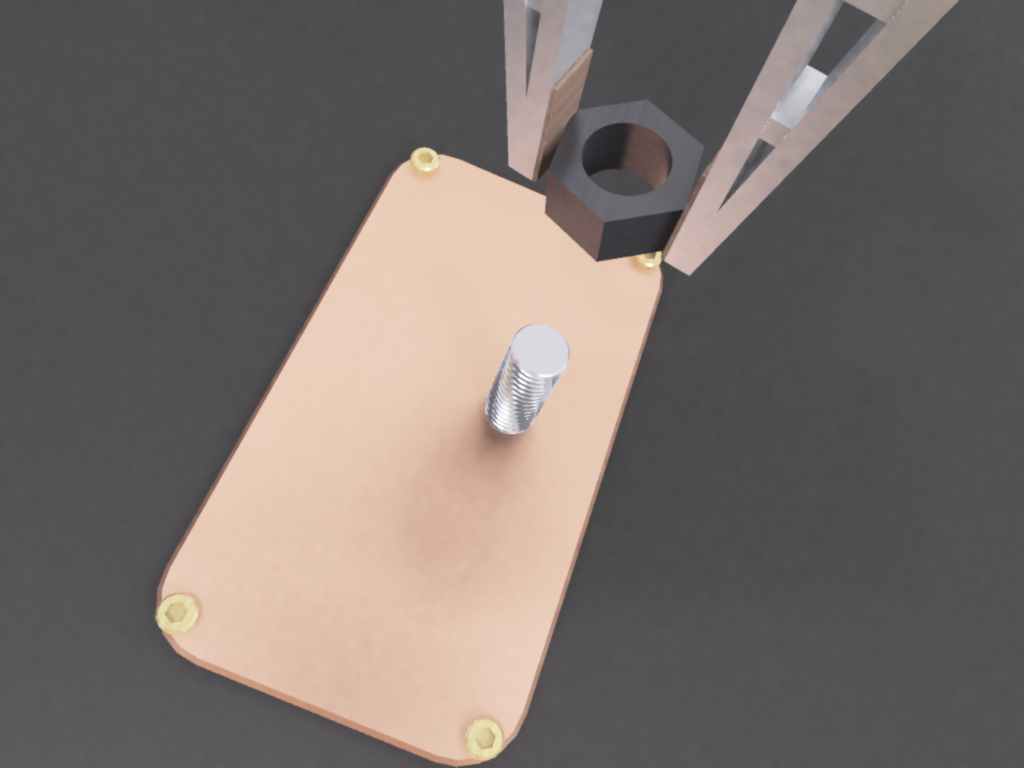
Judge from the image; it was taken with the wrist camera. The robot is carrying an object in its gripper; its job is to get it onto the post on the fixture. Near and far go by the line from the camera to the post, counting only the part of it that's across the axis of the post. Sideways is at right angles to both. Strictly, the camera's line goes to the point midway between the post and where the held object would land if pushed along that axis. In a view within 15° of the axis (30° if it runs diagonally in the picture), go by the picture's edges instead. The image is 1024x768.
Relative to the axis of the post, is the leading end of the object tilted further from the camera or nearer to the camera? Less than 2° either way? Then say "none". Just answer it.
Further
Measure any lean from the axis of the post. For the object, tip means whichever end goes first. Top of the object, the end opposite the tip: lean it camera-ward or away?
Away
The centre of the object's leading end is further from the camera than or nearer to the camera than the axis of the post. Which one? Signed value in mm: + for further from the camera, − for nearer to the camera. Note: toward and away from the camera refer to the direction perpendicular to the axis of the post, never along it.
3
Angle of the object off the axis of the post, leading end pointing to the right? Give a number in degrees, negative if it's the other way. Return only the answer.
9
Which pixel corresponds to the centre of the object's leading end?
[617, 203]
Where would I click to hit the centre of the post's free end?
[541, 349]
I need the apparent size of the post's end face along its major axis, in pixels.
60 px
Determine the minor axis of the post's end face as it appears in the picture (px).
51 px
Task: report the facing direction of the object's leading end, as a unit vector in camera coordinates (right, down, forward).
[-0.01, 0.41, 0.91]
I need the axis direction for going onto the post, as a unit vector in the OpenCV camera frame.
[-0.20, 0.43, 0.88]
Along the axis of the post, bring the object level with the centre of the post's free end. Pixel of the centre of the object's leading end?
[549, 334]
